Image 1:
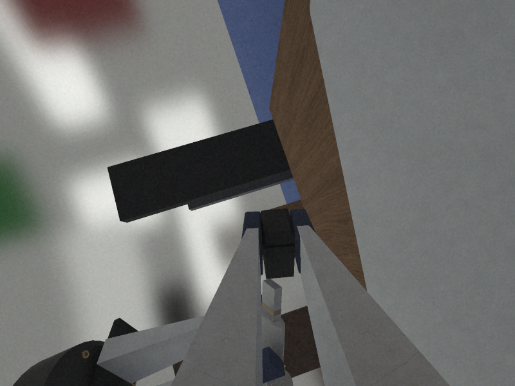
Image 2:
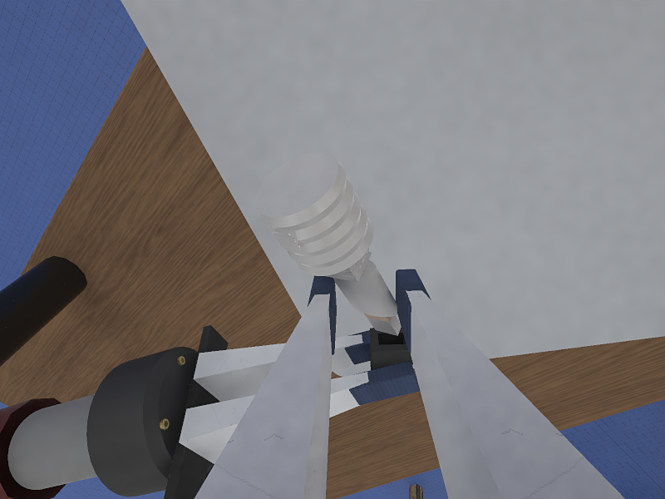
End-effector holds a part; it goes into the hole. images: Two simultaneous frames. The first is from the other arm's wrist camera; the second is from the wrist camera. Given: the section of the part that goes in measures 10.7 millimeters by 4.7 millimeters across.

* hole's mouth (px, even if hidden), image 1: [277, 263]
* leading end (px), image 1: [272, 283]
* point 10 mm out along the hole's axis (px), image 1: [277, 277]
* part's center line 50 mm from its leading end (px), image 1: [268, 366]
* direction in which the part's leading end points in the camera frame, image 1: [0.02, -0.98, -0.21]
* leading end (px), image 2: [388, 328]
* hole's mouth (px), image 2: [391, 338]
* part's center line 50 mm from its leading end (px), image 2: [344, 260]
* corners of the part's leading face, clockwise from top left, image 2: [380, 321], [401, 326], [397, 335], [376, 330]
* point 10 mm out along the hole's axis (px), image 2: [392, 325]
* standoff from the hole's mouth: 12.2 mm
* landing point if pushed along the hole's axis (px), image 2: [387, 344]
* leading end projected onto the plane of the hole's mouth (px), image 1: [271, 267]
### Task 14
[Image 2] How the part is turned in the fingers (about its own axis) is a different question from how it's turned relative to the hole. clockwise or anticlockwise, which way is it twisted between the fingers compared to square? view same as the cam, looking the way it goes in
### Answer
clockwise
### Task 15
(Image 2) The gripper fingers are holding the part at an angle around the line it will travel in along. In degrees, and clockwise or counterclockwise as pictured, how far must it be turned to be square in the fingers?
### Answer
27 degrees, counterclockwise
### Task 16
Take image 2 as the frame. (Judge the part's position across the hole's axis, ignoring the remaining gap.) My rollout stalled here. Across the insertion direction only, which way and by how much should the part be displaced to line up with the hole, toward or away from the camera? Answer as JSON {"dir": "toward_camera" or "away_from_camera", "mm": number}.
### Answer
{"dir": "away_from_camera", "mm": 3.2}
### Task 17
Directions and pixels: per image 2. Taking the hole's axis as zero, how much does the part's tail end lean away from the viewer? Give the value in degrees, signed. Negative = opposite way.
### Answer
-9
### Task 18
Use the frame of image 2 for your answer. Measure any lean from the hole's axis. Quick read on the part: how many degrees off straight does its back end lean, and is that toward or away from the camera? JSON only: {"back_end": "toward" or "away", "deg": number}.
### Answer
{"back_end": "toward", "deg": 9}
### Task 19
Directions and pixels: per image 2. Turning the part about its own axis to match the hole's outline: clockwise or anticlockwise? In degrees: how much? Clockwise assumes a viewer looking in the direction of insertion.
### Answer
anticlockwise, 28°
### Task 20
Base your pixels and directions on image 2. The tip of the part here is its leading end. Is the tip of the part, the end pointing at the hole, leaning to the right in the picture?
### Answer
Yes
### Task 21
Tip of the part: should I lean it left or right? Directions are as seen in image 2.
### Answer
Left.
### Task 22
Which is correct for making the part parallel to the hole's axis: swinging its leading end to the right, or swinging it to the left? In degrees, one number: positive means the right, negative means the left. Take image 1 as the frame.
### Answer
-3
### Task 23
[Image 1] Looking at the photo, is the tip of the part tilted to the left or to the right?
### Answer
To the right.
